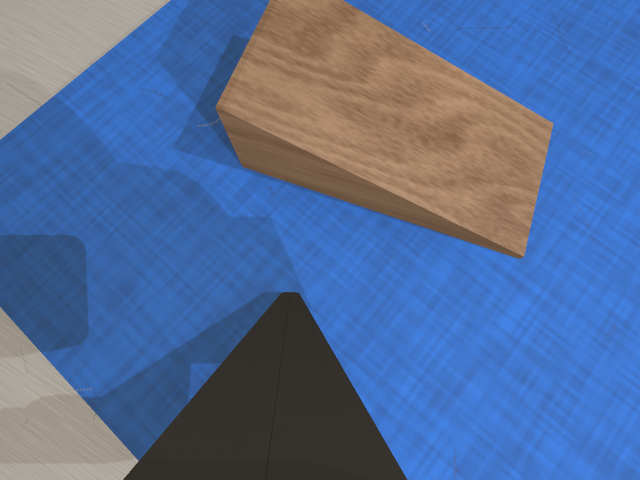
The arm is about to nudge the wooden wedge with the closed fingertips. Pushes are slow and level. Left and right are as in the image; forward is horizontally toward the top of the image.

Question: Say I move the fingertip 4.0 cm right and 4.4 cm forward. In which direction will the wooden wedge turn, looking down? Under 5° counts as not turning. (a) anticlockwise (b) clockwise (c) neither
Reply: a

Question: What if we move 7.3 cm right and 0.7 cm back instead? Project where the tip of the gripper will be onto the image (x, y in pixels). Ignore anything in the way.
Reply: (545, 324)

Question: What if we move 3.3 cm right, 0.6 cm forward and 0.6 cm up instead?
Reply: (406, 273)
